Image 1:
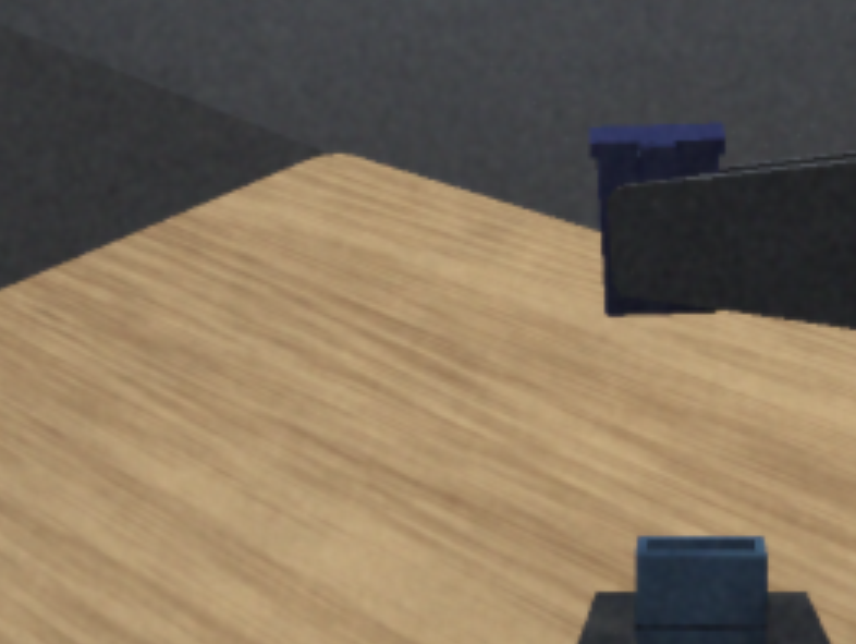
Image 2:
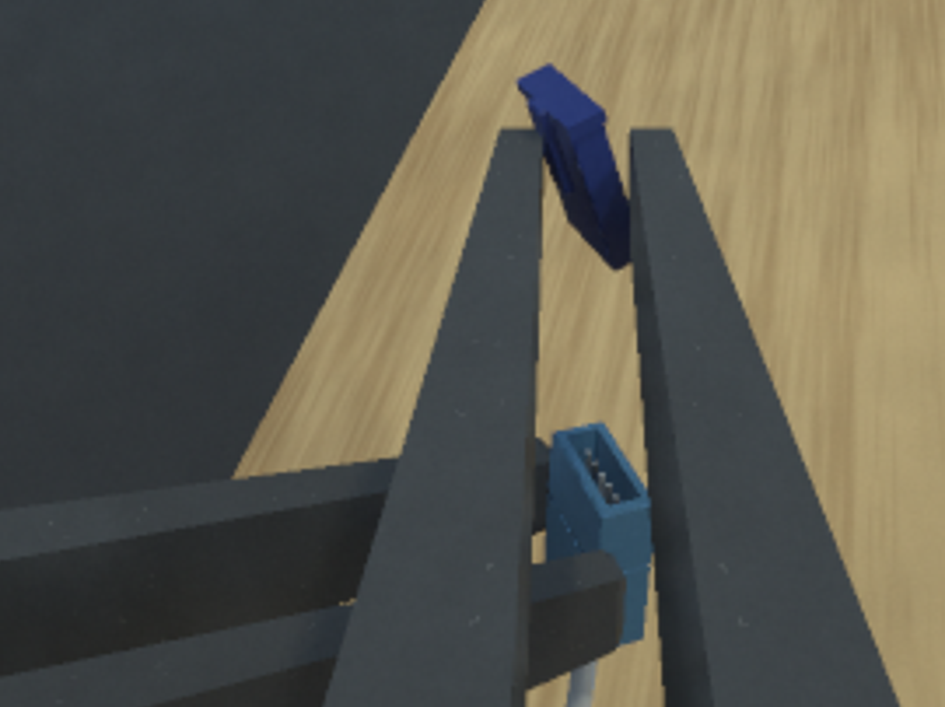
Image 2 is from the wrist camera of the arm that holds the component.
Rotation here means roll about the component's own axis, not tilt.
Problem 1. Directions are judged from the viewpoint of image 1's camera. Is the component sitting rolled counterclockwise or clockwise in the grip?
Counterclockwise
